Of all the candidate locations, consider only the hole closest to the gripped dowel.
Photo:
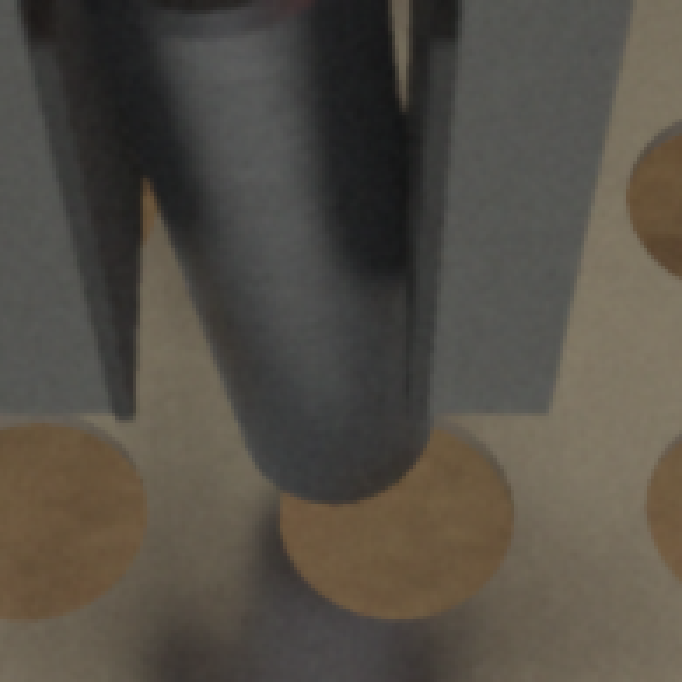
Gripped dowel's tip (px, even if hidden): [338, 416]
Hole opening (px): [396, 511]
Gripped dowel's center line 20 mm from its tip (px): [303, 270]
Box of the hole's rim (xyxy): [280, 409, 514, 618]
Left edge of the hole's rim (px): [279, 509]
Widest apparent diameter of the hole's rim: 235 px
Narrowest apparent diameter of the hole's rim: 209 px
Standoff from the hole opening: 8.8 mm
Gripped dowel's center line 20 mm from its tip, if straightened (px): [336, 233]
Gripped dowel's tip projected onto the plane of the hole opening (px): [338, 480]
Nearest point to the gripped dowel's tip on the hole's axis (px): [400, 449]

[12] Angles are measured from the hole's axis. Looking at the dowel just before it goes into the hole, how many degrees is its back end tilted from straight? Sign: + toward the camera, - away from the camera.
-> +7°

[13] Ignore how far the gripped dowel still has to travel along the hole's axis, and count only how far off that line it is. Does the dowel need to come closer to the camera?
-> Yes.

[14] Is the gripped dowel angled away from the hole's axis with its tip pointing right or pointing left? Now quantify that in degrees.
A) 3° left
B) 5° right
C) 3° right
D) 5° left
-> B

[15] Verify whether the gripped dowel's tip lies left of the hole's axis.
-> Yes
